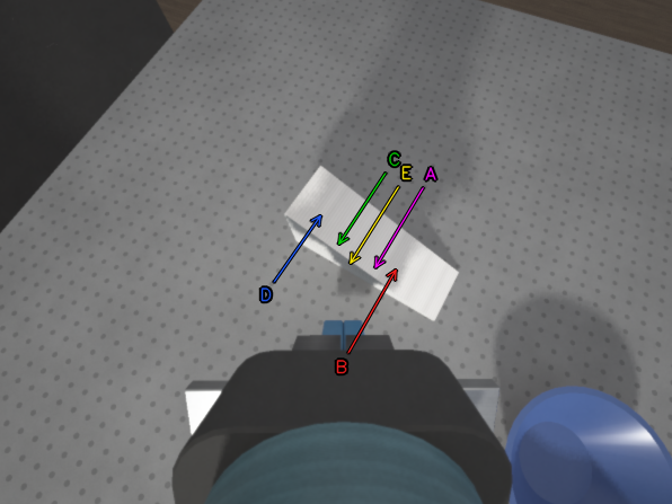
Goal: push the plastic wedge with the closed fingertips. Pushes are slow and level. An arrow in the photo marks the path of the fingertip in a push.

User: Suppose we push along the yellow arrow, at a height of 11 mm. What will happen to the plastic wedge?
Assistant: It slides, and turns clockwise by about 35° (seen from above).
